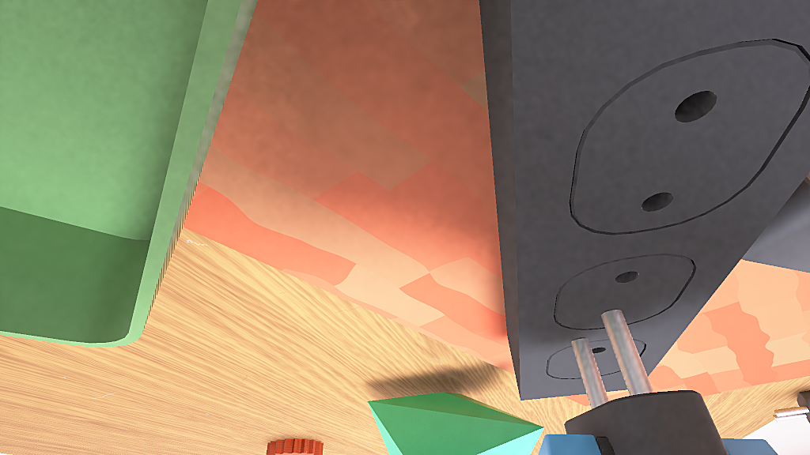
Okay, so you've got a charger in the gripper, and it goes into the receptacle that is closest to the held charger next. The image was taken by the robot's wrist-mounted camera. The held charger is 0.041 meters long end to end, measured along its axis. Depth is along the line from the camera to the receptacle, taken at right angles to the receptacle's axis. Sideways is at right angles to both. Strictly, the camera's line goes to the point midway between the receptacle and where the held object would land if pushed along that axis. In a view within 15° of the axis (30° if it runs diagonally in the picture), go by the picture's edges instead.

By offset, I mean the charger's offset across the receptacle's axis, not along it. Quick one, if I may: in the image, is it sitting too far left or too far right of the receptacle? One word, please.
left

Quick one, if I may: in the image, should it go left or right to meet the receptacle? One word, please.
right

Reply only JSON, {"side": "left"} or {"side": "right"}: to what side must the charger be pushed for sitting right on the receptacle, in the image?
{"side": "right"}

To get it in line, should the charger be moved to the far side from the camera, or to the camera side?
To the camera side, 5.5 mm.

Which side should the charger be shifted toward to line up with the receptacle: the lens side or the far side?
the lens side

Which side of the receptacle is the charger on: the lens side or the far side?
the far side

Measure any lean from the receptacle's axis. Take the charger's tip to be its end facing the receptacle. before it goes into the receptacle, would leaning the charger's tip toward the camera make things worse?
yes

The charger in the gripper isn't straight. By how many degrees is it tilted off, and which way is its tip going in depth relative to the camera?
4°, tip toward the camera

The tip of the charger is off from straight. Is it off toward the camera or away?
toward
